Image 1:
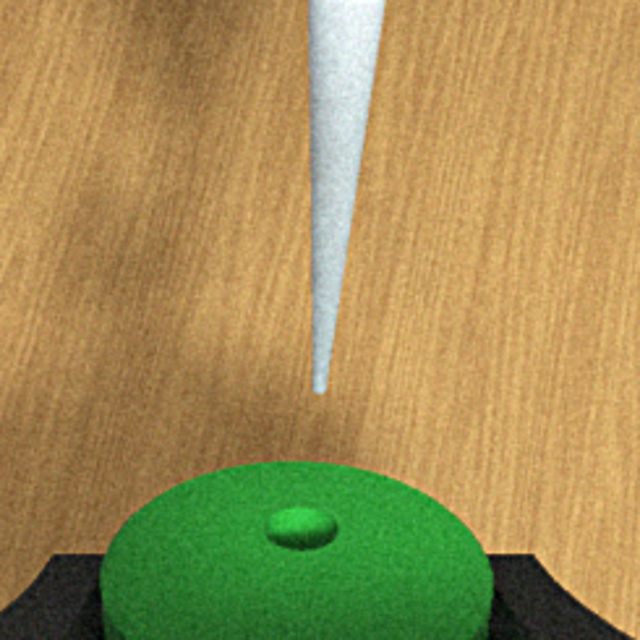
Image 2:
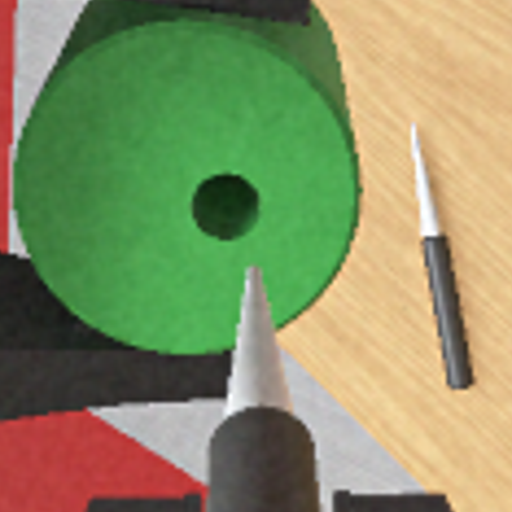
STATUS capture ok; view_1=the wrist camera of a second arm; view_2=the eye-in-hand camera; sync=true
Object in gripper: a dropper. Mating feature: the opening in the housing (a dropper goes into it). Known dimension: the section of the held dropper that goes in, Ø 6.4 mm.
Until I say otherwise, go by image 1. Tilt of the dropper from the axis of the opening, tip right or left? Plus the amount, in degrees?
2° left

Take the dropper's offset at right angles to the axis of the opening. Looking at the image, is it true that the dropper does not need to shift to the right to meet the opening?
Yes

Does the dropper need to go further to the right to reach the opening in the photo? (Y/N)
N

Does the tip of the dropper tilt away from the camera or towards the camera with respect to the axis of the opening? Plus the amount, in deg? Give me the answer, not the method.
2° towards

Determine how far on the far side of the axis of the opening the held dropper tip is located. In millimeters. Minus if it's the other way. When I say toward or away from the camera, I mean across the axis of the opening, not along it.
3.4

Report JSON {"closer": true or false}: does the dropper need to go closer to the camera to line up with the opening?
{"closer": true}
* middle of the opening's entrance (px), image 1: (301, 528)
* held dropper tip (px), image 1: (319, 390)
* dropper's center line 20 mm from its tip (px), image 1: (333, 186)
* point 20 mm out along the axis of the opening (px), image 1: (304, 346)
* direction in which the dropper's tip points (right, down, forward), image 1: [-0.04, 0.91, 0.42]
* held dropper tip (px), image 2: (254, 271)
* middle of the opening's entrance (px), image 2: (226, 207)
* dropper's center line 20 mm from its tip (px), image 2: (257, 359)
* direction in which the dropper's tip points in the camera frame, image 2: [-0.03, -0.37, 0.93]
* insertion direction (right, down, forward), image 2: [-0.01, -0.33, 0.95]
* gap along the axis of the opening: 13.9 mm
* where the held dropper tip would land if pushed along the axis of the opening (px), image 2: (254, 226)
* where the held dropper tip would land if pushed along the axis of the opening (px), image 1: (316, 510)

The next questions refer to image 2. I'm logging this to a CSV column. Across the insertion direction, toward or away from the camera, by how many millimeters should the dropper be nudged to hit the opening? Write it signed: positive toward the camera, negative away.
2.0

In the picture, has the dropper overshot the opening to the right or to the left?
It has overshot to the right.
